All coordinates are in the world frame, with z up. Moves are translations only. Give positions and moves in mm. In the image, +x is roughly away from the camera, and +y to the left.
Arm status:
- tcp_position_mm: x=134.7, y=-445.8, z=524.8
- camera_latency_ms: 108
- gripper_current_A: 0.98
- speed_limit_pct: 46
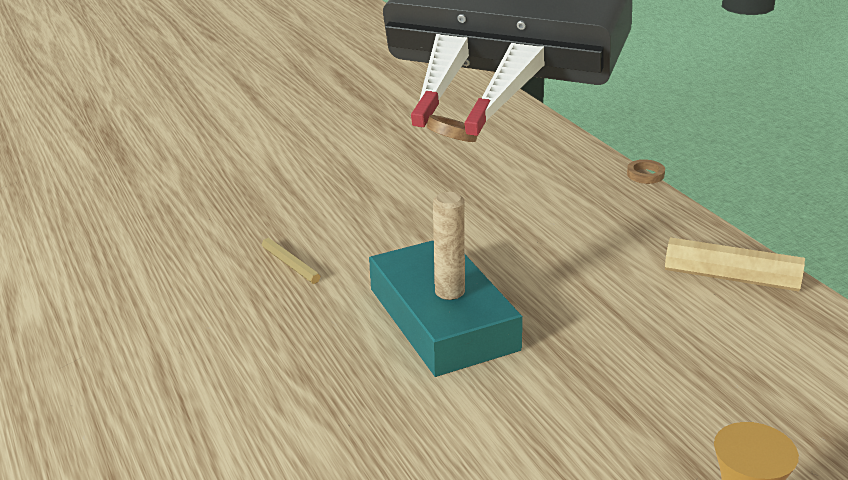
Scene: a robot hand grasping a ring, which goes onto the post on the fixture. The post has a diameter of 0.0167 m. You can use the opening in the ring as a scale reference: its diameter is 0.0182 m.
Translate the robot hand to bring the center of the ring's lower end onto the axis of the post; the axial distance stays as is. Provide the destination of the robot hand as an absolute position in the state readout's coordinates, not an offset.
x=129.4, y=-443.9, z=524.8
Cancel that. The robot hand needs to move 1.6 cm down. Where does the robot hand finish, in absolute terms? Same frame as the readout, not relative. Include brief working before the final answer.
Now at x=134.7, y=-445.8, z=524.8
Move by x=0.0, y=0.0, z=-16.0
x: 134.7 + 0.0 = 134.7
y: -445.8 + 0.0 = -445.8
z: 524.8 - 16.0 = 508.8
=> x=134.7, y=-445.8, z=508.8
